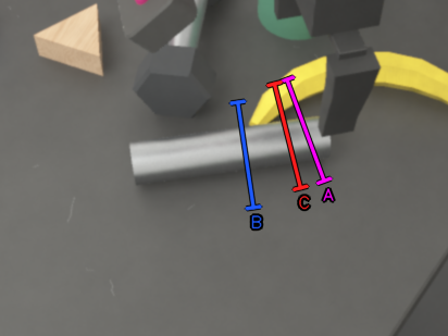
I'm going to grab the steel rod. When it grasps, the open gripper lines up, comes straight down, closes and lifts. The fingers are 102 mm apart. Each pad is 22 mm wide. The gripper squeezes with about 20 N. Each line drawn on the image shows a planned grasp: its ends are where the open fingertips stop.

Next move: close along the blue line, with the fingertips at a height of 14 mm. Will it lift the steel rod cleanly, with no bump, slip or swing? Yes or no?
Yes
